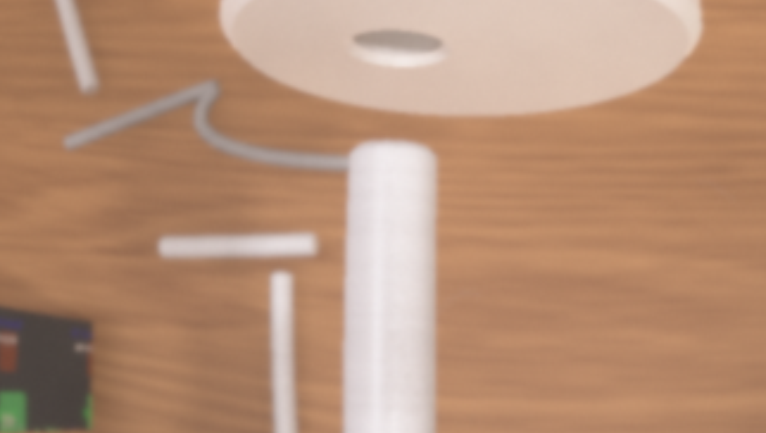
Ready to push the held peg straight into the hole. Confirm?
Yes. It's lined up and straight, so push it straight in.
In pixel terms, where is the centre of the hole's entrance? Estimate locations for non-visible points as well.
(397, 49)
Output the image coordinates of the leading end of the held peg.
(393, 149)
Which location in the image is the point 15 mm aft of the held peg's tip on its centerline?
(389, 312)
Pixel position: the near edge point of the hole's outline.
(398, 33)
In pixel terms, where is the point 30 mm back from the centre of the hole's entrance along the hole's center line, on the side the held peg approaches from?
(389, 370)
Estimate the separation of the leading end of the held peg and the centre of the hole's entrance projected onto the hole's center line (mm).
9.8 mm
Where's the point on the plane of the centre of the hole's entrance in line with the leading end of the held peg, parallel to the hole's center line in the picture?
(397, 49)
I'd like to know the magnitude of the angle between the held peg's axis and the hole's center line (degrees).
0.0°
